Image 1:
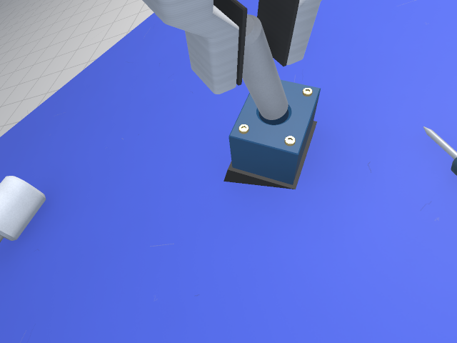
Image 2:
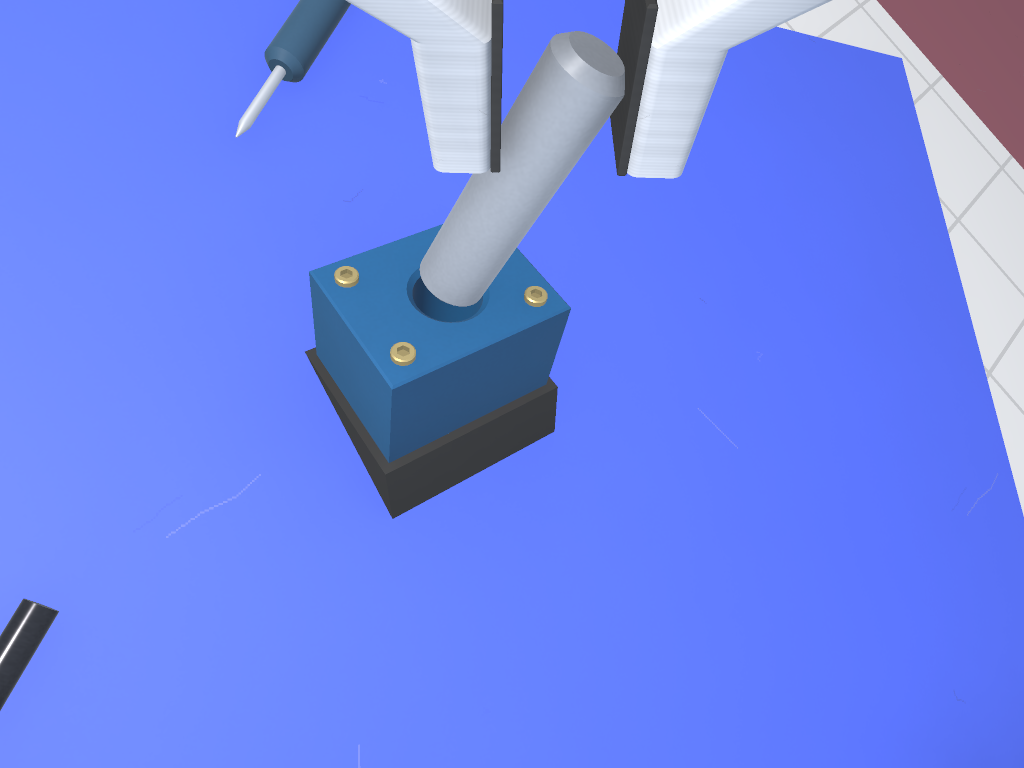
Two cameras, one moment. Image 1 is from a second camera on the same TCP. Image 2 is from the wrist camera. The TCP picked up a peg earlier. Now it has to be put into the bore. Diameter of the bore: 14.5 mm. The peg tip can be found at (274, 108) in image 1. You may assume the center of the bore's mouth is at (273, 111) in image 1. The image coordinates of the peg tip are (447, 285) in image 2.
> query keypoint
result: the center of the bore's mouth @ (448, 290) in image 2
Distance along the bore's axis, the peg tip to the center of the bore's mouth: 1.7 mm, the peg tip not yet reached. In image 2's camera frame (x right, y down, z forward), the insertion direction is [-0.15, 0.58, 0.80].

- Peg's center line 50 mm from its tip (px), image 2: (579, 81)
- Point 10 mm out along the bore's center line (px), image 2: (452, 255)
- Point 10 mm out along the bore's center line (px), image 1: (274, 96)
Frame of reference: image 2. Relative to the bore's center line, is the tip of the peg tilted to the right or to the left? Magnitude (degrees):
Left, 19°
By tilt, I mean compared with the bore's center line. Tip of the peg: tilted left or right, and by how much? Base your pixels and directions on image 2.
Left by 19°
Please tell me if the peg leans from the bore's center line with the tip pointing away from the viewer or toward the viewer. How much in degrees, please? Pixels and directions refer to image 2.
Toward, 2°
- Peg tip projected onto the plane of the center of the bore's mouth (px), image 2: (447, 290)
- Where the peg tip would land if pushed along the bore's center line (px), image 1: (274, 111)
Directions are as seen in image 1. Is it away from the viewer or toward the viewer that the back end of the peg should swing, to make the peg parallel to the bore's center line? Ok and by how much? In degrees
Away, 13°
